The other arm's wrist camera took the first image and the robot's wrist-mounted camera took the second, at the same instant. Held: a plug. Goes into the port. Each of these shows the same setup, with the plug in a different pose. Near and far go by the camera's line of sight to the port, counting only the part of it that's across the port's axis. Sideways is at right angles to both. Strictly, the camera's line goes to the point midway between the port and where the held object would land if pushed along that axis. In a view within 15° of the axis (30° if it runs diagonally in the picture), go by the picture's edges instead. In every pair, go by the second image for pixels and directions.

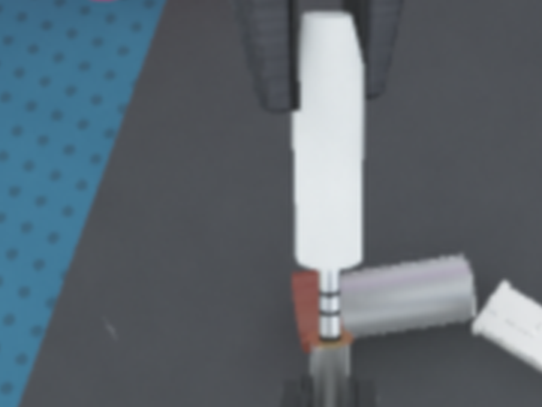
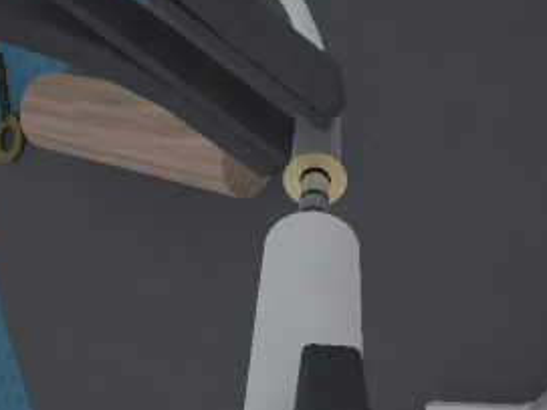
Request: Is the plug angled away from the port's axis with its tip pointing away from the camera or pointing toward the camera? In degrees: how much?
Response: 0 degrees
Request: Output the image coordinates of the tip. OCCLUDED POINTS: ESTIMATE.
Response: (315, 182)
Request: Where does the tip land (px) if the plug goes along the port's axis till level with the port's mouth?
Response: (315, 180)

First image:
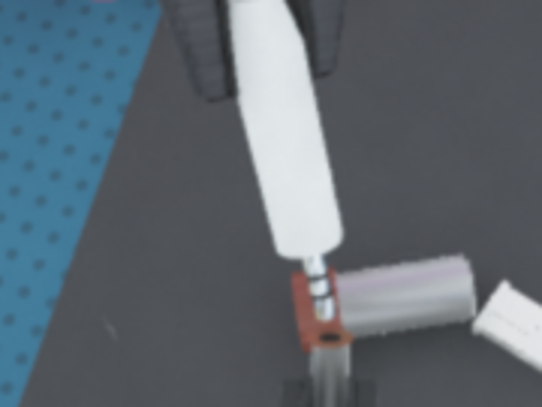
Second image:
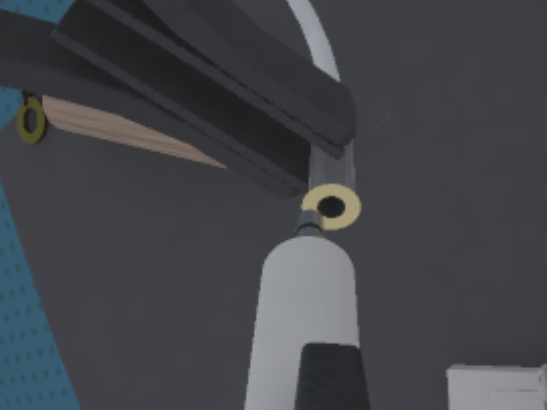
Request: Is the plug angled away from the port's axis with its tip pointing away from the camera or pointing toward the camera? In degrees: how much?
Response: Away, 13 degrees
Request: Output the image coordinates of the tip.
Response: (310, 219)
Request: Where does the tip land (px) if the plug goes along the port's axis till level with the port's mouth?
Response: (311, 192)

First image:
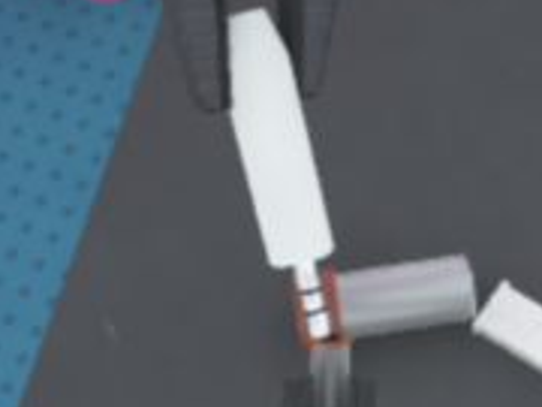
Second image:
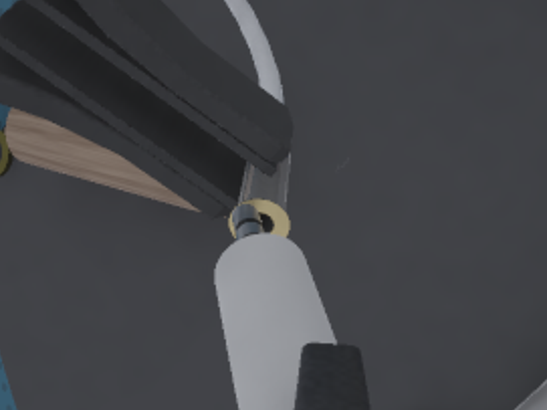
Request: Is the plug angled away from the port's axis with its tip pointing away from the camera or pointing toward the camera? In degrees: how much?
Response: Away, 8 degrees
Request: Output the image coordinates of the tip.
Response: (244, 214)
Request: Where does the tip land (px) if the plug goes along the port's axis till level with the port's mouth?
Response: (246, 205)

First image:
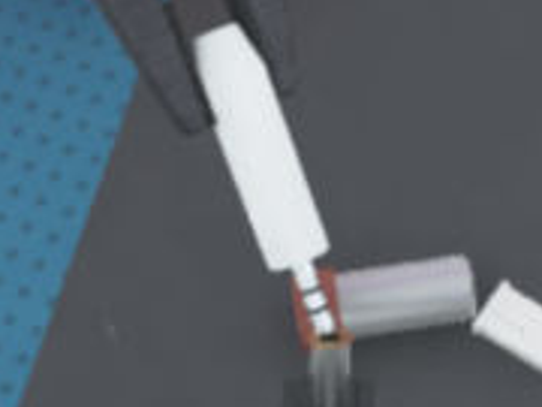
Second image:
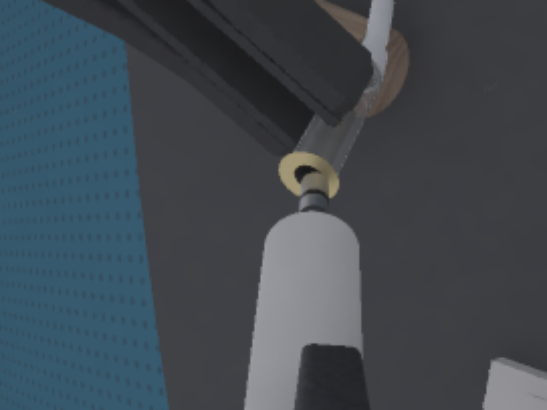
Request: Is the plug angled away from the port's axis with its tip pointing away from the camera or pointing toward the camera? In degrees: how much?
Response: Away, 16 degrees
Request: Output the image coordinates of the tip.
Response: (315, 182)
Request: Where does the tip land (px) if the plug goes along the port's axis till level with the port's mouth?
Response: (316, 179)
